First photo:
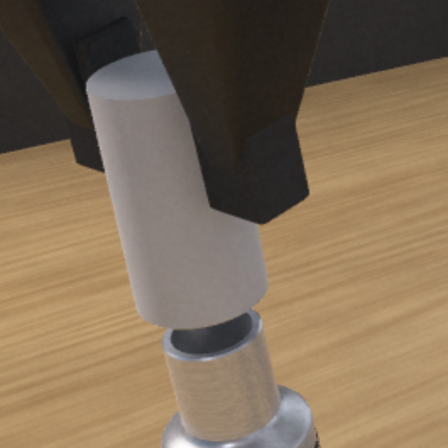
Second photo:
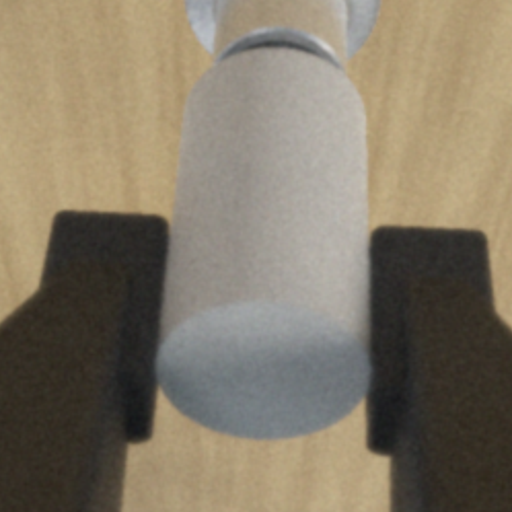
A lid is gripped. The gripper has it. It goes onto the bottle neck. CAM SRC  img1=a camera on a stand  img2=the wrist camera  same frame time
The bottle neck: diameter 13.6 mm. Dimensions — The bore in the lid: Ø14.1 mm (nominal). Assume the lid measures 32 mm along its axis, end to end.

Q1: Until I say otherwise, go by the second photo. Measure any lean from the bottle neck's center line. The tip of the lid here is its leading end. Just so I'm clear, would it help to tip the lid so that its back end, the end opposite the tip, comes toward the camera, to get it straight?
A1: Yes

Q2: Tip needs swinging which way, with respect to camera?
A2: Away from the camera.

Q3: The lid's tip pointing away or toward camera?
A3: toward
